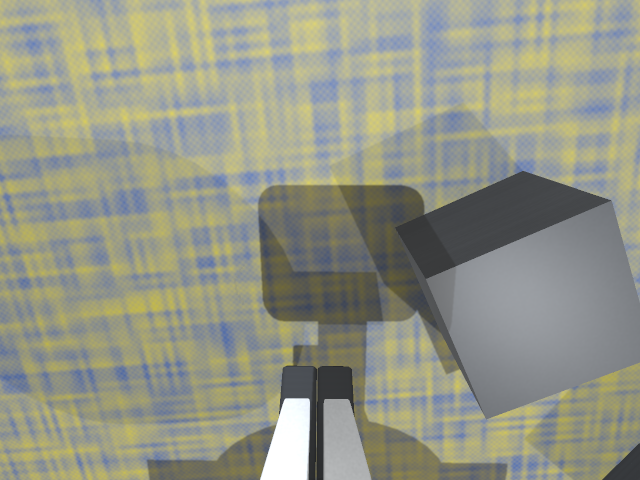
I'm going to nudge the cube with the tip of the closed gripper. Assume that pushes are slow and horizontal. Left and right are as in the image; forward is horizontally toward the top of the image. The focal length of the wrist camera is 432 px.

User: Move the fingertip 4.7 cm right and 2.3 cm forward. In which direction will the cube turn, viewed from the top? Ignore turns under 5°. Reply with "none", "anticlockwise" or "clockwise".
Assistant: none

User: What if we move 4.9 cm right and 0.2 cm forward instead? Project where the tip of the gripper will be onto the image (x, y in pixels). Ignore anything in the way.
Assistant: [499, 369]
